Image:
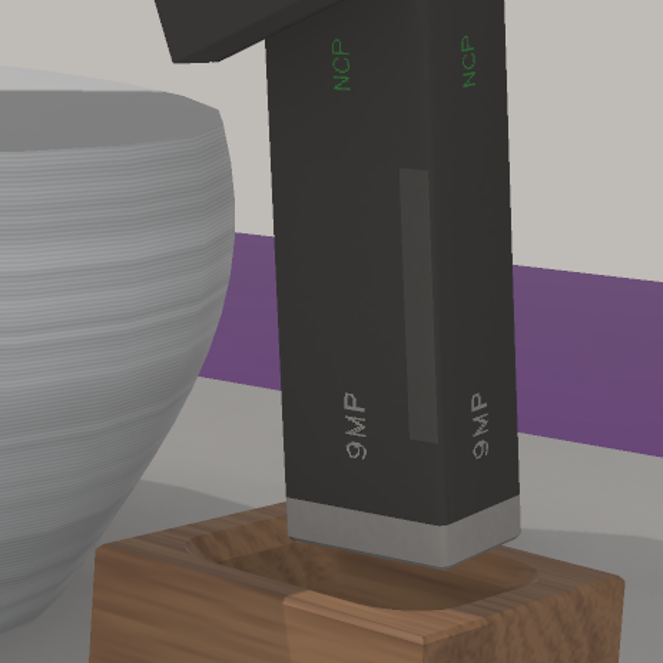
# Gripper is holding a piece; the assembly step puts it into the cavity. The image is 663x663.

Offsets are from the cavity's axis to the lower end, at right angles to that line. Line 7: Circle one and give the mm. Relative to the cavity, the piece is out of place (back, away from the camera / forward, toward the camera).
Forward, toward the camera, 3.2 mm

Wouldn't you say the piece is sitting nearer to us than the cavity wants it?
Yes

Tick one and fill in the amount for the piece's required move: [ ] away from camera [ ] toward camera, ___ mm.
Away from camera, 3.2 mm

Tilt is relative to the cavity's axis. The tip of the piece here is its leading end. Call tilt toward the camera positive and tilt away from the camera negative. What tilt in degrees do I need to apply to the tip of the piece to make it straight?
+3°

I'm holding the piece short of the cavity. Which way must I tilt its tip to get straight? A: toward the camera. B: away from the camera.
A

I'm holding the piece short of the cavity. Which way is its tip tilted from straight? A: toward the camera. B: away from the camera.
B

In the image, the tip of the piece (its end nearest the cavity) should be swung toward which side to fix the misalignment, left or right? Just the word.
left

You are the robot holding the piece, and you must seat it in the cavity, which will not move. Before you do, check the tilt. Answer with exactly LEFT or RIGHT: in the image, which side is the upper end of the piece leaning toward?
LEFT

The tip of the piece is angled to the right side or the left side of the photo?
It is angled to the right side.

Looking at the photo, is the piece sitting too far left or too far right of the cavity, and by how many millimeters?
Too far right, 3.0 mm

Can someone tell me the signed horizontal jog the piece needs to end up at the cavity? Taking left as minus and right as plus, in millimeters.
-3.0 mm

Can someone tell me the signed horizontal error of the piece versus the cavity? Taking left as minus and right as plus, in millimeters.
+3.0 mm
